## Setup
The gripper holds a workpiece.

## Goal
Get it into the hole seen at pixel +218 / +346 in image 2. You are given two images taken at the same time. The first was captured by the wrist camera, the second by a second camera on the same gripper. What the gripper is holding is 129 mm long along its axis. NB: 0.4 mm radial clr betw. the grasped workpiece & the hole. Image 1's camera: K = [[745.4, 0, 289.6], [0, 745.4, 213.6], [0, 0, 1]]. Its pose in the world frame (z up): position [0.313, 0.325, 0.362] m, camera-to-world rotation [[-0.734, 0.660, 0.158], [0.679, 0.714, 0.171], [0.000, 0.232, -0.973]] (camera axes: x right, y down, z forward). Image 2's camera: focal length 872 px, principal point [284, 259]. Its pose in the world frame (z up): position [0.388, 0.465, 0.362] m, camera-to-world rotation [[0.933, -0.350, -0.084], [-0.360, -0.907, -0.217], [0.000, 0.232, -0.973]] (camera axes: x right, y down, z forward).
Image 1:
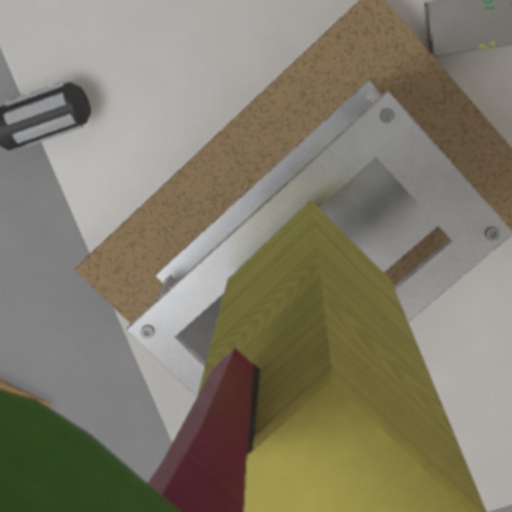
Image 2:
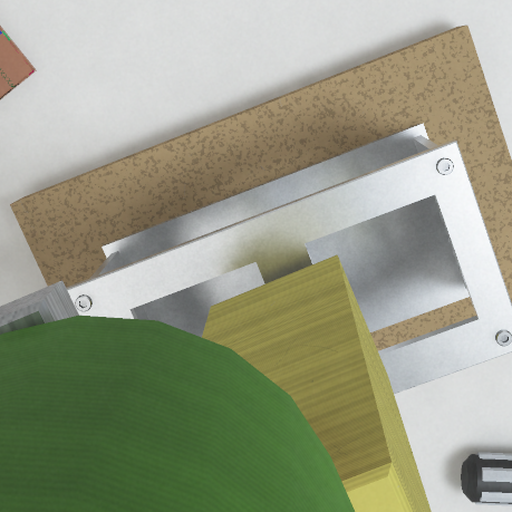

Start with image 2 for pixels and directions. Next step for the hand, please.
Move the workpiece 2.4 cm to the left and 0.6 cm further from the camera. Then guide it straight in.
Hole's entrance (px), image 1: [370, 238]
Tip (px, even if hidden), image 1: [309, 278]
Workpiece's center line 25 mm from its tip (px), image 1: [311, 304]
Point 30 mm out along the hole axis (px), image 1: [380, 264]
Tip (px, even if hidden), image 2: [300, 339]
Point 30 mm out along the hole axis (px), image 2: [209, 383]
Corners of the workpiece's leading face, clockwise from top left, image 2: [216, 307], [334, 259], [381, 371], [266, 416]
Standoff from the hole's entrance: 0.6 cm
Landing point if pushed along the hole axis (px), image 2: [299, 333]
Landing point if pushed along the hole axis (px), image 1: [308, 273]

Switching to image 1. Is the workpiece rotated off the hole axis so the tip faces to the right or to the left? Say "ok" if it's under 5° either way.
ok
